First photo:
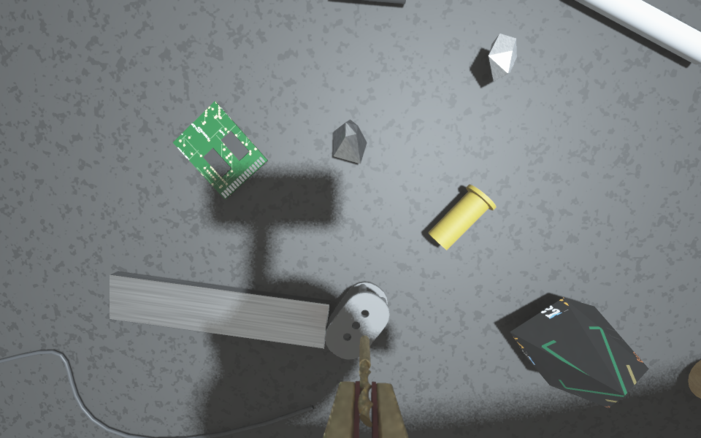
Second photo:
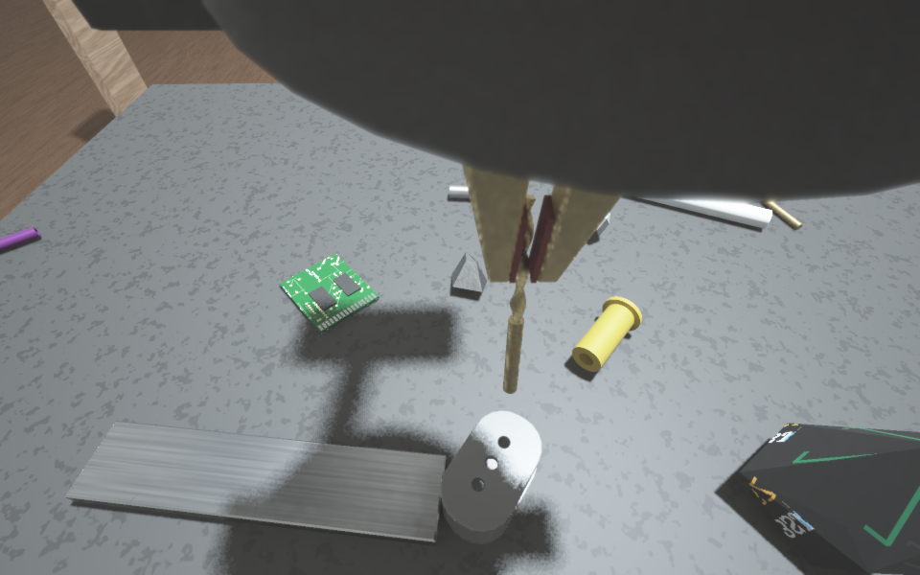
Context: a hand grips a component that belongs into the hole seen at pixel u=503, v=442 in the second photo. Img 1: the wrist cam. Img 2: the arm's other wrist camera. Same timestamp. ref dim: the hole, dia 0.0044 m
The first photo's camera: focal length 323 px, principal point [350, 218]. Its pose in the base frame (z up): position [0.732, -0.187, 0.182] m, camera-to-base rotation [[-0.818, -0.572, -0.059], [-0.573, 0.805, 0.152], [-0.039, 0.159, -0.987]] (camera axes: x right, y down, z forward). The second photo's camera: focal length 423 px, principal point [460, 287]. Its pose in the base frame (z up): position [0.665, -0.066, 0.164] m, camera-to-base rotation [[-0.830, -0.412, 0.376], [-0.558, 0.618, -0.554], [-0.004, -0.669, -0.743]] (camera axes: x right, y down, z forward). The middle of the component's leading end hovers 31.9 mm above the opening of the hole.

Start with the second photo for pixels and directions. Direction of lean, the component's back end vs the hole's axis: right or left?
left
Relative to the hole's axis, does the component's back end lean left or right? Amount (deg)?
left, 3 degrees
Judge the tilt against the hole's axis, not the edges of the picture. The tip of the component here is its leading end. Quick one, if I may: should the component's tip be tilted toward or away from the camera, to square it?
Away
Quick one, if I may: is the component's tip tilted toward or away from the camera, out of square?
Toward
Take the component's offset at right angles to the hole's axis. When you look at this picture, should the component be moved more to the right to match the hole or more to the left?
right
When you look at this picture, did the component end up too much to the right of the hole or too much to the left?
left
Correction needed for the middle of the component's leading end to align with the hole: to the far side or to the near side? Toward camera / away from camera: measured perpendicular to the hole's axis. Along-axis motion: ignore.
near side
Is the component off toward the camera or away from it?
away
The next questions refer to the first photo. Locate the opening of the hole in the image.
[365, 313]
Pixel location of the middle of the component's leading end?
[364, 339]
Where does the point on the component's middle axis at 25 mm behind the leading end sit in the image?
[364, 362]
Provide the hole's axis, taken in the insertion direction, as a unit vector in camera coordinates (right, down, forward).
[0.04, -0.16, 0.99]
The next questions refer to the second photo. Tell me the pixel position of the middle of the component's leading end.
[509, 389]
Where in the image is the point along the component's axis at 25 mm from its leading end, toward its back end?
[515, 326]
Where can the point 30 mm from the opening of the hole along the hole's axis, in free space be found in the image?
[511, 401]
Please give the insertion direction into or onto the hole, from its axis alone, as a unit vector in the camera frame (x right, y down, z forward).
[0.00, 0.67, 0.74]
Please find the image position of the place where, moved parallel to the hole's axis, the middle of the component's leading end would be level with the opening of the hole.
[502, 433]
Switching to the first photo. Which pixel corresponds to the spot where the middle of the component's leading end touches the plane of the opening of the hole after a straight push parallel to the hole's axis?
[364, 308]
